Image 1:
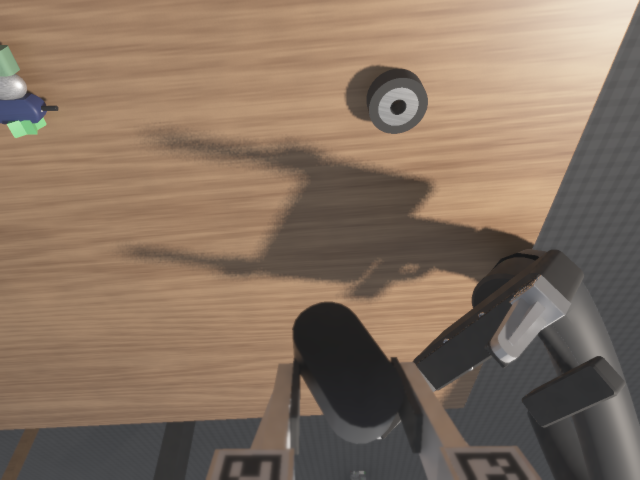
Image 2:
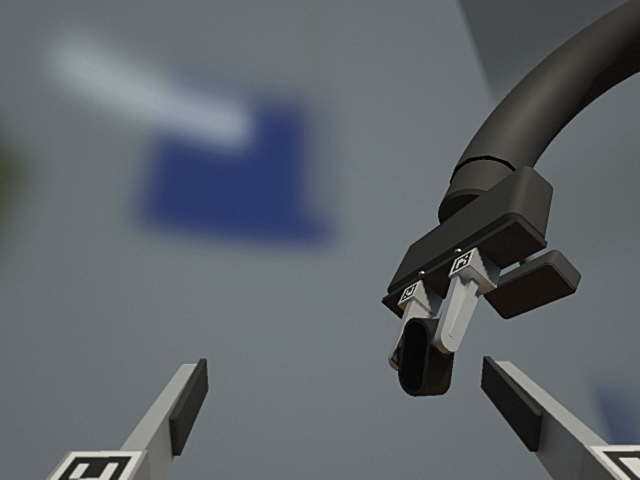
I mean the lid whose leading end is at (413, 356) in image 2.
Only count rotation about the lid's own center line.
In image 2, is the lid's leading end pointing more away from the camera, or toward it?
Toward
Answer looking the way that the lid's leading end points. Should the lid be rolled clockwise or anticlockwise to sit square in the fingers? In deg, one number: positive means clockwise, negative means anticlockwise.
30
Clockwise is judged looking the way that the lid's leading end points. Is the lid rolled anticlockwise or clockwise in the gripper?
Anticlockwise
